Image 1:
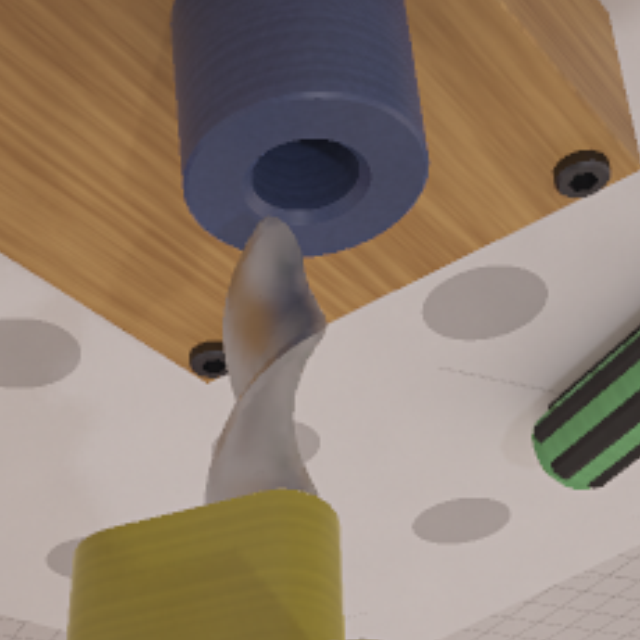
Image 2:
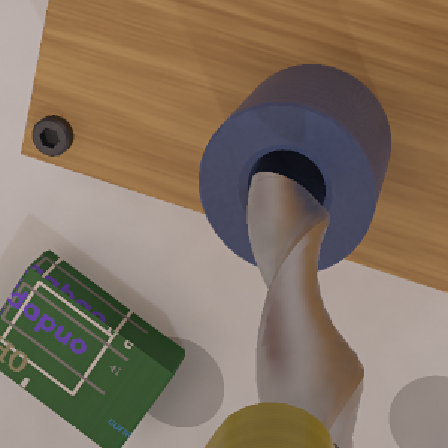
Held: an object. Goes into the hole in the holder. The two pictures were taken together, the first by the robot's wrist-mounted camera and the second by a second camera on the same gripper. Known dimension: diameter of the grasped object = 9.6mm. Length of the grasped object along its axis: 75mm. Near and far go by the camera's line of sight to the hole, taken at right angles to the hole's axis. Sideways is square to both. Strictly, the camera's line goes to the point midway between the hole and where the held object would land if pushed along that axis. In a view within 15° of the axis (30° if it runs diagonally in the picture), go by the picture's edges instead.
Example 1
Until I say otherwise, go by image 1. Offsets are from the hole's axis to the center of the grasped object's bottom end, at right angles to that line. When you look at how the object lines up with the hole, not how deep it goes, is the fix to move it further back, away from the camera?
No

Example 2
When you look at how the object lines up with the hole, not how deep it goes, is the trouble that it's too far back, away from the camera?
Yes

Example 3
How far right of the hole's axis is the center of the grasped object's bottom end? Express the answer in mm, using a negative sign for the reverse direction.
-3.3

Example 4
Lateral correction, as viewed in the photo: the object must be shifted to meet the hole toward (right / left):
Right

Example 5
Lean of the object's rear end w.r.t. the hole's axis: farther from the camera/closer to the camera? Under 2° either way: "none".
closer
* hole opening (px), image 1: (306, 183)
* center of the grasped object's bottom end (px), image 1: (280, 258)
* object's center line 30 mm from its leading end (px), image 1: (265, 472)
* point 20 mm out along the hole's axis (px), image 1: (326, 358)
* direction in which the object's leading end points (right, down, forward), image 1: [0.05, -0.75, 0.66]
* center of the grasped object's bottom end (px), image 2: (285, 194)
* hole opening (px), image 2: (284, 190)
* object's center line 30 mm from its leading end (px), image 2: (310, 378)
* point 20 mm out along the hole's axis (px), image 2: (243, 262)
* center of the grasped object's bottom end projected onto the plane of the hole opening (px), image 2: (298, 171)
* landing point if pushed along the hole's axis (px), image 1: (273, 192)

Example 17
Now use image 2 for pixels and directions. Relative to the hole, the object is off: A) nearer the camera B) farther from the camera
A

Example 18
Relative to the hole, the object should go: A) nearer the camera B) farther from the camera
B
